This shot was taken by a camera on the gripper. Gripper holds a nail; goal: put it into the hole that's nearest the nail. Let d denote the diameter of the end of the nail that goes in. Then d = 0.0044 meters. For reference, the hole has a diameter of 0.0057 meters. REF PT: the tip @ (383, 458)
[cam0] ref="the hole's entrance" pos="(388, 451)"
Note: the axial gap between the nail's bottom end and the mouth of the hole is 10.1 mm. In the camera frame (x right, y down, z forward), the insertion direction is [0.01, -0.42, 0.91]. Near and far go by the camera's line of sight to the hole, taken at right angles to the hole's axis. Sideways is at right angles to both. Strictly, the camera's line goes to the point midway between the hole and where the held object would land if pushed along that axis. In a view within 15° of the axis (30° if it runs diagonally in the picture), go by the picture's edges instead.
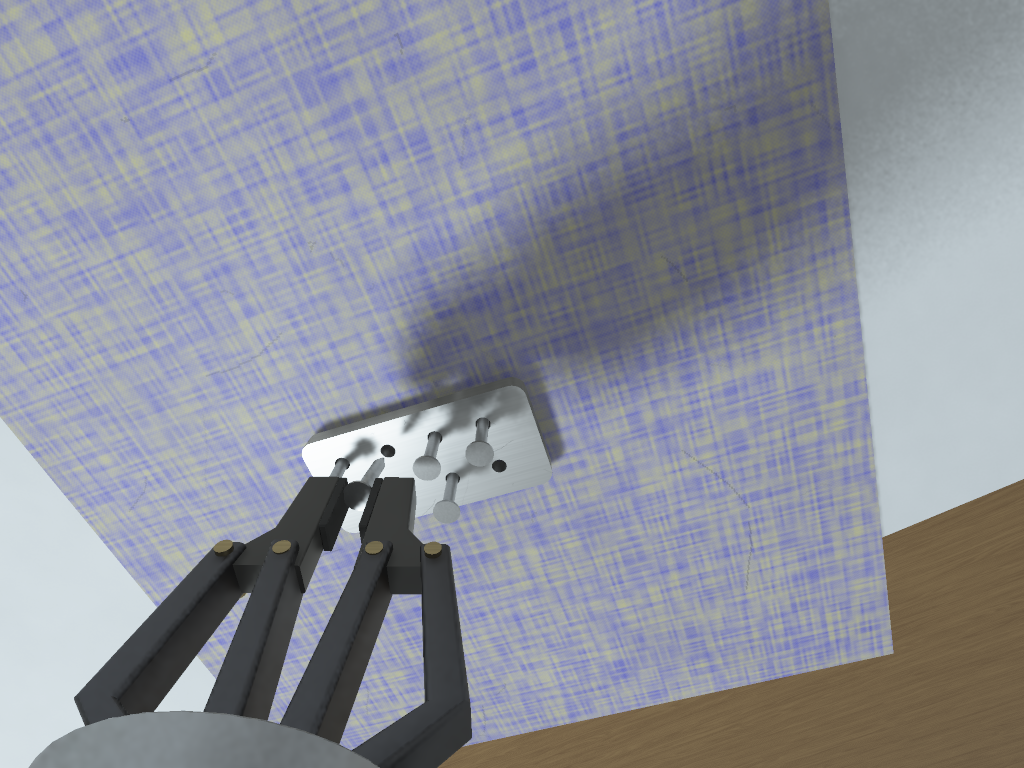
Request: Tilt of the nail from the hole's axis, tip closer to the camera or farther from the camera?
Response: Farther

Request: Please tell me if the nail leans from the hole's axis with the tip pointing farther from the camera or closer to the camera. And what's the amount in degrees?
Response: Farther, 9 degrees

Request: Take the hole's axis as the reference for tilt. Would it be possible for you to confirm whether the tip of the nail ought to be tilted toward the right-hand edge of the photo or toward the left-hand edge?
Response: It ought to be tilted toward the left-hand edge.

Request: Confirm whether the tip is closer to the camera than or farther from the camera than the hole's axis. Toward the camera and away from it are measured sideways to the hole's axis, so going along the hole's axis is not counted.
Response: Closer

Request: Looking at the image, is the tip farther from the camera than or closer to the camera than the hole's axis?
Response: Closer
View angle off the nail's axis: 25 degrees
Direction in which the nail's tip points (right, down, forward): [0.03, -0.24, 0.97]
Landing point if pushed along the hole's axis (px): (389, 443)
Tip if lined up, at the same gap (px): (382, 465)
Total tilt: 11 degrees
